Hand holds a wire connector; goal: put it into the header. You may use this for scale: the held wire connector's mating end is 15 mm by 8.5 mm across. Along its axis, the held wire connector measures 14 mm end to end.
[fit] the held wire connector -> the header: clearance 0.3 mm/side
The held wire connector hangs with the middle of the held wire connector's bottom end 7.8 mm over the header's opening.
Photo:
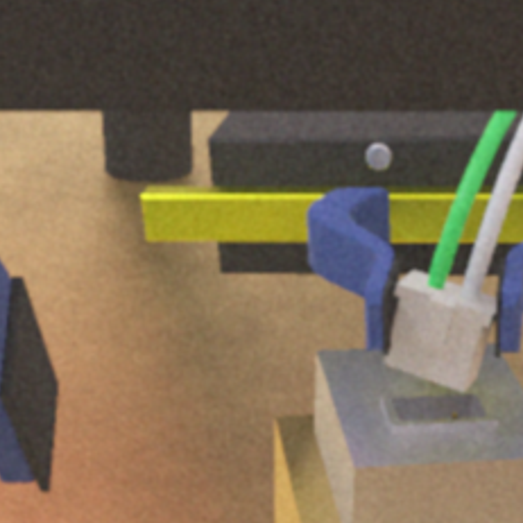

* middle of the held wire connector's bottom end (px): (429, 370)
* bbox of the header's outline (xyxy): [389, 393, 488, 421]
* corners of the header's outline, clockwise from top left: (389, 397), (476, 393), (488, 416), (399, 421)
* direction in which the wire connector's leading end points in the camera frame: [-0.21, 0.84, 0.49]
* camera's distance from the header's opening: 23.8 cm
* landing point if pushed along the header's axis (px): (426, 411)
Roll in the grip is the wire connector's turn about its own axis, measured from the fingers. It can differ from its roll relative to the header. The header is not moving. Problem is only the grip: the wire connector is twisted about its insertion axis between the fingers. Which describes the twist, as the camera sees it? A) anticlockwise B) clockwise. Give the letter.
B
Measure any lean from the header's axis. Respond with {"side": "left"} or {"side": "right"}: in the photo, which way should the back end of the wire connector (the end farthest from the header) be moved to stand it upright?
{"side": "left"}
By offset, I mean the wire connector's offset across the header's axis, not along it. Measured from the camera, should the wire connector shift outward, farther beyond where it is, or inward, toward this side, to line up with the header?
Outward
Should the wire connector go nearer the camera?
No
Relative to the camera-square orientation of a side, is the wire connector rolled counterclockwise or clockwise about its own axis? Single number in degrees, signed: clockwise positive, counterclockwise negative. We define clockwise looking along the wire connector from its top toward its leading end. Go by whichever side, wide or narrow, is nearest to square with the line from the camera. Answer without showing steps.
+11
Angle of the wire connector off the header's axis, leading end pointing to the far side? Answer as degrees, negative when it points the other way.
-2
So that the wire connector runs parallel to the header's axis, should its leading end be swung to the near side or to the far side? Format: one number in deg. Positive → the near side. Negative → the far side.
-2
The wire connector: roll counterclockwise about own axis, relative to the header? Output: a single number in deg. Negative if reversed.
-29
